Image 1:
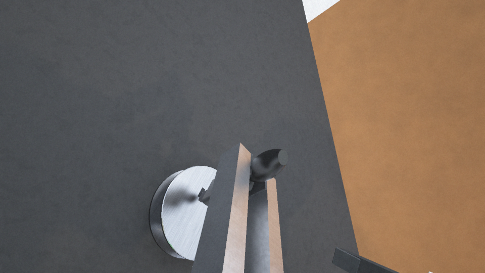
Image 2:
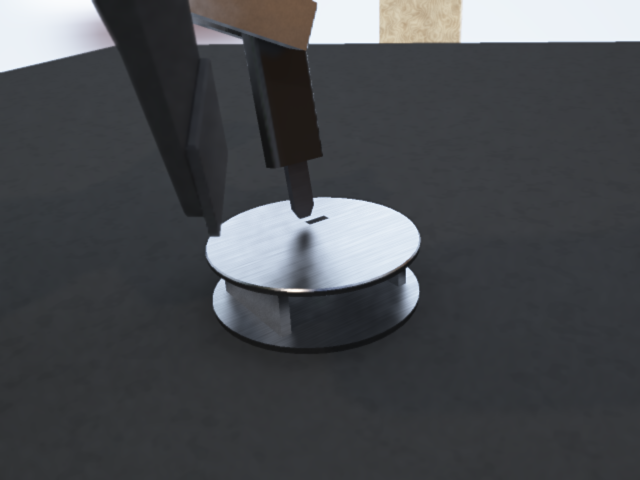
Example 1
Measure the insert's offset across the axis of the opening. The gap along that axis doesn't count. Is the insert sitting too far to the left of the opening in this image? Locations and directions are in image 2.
Yes
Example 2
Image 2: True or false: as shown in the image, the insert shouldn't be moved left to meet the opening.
True
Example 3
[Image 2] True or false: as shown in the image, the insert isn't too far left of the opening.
False
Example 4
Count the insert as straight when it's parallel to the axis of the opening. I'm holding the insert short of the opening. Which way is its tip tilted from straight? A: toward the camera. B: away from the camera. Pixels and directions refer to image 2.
A
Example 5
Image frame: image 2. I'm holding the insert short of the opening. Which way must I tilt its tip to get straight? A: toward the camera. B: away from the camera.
B
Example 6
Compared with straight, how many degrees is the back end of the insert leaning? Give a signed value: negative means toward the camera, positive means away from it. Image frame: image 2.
+10°
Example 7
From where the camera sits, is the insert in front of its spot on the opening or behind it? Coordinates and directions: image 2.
in front
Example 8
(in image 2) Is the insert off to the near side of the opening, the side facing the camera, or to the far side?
near
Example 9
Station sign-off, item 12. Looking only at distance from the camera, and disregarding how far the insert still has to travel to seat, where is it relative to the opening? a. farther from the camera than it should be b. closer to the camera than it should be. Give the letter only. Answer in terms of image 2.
b
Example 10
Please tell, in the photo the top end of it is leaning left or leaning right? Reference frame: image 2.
left
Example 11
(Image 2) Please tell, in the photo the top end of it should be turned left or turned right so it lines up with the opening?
right
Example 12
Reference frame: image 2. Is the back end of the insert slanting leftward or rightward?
It slants leftward.
